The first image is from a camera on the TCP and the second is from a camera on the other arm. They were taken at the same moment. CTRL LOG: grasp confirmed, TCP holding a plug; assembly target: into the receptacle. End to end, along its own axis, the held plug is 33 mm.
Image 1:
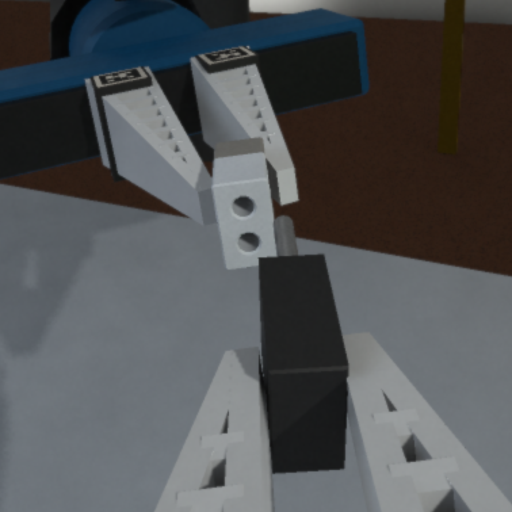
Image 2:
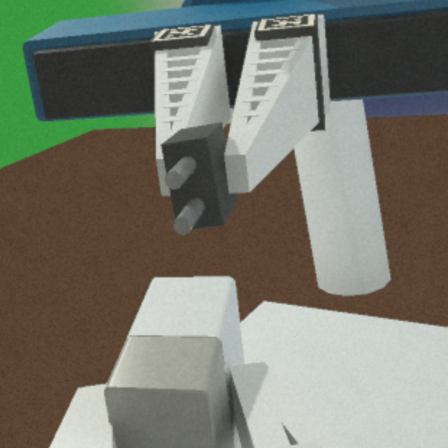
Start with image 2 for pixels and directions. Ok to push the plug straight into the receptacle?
Not yet. Swing the plug's tail end 4° to the left and 8° toward the viewer, pivoting on its leading end. Roll it 6° anticlockwise, as seen from its tail end. Move the plug 10.1 mm to the right and 5.6 mm away from the viewer. Then guide it straight in.

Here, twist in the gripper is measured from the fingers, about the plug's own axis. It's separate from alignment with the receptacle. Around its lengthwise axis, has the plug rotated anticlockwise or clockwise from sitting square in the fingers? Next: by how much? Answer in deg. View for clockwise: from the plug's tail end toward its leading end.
6° clockwise
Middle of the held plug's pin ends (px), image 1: (283, 244)
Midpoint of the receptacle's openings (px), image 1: (245, 225)
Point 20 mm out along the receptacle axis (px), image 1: (247, 280)
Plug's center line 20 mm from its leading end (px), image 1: (296, 338)
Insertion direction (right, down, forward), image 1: [-0.02, -0.28, 0.96]
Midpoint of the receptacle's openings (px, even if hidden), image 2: (201, 339)
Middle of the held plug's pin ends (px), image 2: (178, 203)
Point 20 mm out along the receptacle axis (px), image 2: (219, 269)
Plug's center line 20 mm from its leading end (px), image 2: (198, 177)
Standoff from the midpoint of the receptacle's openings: 26.0 mm
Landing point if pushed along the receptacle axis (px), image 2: (143, 278)
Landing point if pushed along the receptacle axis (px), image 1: (274, 179)
